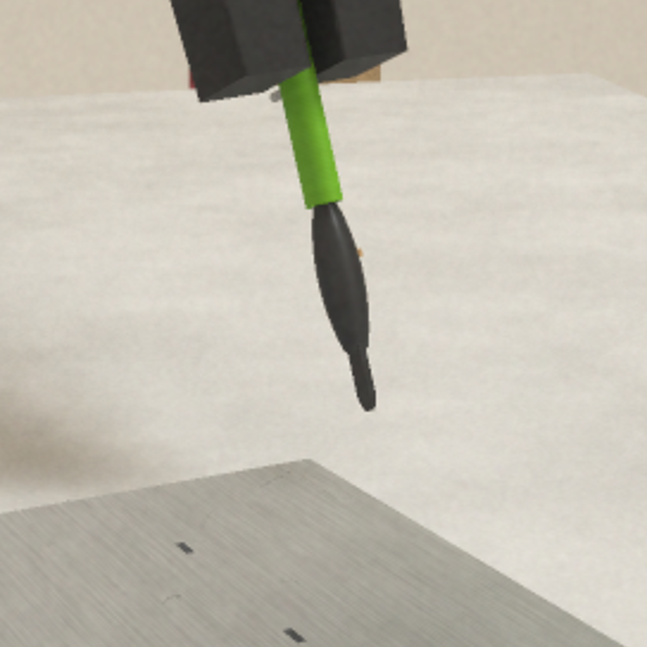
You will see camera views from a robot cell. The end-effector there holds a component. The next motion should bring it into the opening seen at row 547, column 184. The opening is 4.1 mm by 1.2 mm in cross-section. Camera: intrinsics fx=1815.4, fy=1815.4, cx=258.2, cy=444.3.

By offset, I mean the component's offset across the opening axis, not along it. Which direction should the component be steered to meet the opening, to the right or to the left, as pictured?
It should be steered to the left.
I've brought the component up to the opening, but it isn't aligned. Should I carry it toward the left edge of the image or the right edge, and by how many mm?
The left edge, 25.1 mm
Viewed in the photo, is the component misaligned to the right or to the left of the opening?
Right
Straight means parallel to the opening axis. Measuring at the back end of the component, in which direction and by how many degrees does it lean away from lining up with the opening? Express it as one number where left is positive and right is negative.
+11°
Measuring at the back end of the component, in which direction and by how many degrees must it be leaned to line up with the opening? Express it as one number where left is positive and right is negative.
-11°
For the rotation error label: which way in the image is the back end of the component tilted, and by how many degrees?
Left, 11°
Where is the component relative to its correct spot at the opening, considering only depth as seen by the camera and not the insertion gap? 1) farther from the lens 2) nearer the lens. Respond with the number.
1
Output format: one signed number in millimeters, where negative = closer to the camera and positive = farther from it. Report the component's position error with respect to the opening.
19.8
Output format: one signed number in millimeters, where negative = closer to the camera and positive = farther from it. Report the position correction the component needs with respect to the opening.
-19.8
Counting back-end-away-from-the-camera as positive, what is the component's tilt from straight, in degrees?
14 degrees
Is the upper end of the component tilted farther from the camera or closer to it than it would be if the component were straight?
farther
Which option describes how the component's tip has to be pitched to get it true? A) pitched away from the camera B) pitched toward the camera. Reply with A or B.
A
